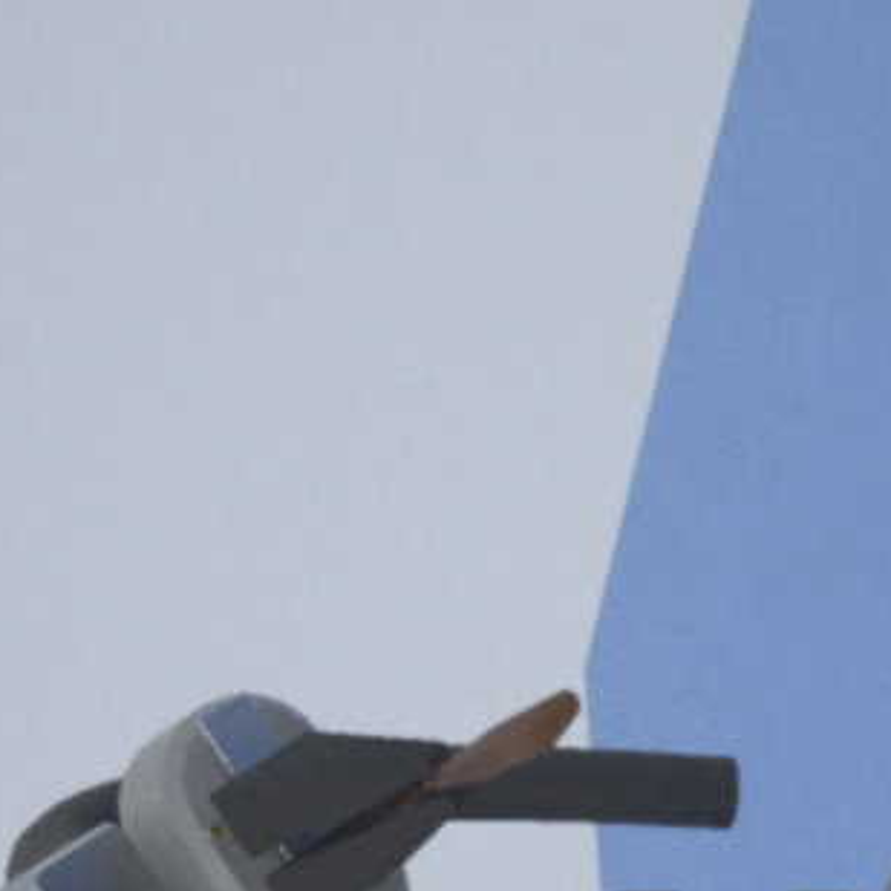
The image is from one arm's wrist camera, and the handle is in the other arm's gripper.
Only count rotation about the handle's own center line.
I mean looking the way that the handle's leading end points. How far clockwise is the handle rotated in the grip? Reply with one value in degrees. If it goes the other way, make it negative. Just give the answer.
16
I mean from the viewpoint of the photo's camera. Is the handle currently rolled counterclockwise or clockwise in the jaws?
Counterclockwise
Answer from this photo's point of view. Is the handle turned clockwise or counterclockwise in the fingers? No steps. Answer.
Counterclockwise
